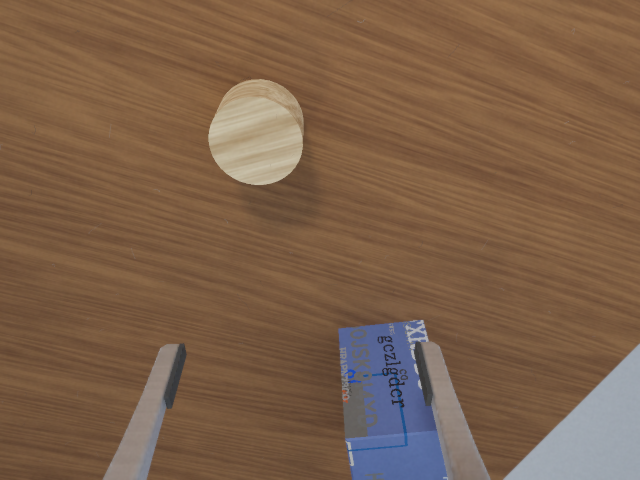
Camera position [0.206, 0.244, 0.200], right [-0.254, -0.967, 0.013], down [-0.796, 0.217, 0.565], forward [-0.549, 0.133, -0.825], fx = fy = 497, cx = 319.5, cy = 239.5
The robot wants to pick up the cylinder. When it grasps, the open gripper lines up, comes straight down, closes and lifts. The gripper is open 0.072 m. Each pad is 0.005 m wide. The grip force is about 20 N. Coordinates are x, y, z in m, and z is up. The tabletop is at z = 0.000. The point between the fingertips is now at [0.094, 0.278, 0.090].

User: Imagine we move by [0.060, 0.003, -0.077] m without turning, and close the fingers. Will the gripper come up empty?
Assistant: Yes.

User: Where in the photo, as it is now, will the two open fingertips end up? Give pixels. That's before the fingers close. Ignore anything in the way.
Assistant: [156, 90] and [347, 90]
